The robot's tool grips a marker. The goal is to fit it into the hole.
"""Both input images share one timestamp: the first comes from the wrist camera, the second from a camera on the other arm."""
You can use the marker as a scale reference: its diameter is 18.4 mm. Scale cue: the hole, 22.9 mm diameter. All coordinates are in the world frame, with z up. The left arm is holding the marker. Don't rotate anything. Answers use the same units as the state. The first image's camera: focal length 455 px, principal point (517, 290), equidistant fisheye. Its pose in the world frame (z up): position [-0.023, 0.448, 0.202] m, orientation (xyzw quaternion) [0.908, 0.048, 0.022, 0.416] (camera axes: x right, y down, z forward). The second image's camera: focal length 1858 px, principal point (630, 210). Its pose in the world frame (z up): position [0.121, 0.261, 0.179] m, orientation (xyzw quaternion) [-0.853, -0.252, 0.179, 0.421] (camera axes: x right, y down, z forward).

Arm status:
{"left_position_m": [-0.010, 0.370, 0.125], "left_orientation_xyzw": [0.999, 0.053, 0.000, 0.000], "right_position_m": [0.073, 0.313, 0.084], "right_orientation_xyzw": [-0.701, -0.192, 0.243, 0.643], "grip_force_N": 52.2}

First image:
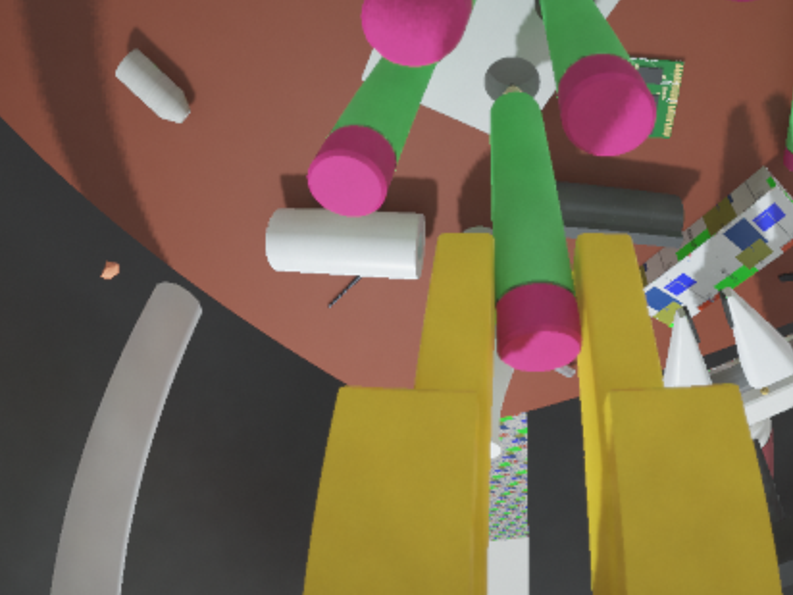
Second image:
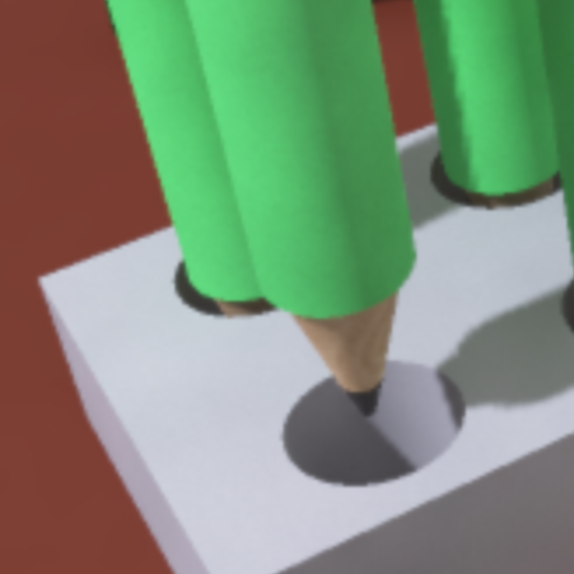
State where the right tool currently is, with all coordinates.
[0.073, 0.313, 0.084]

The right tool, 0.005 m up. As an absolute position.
[0.073, 0.313, 0.089]
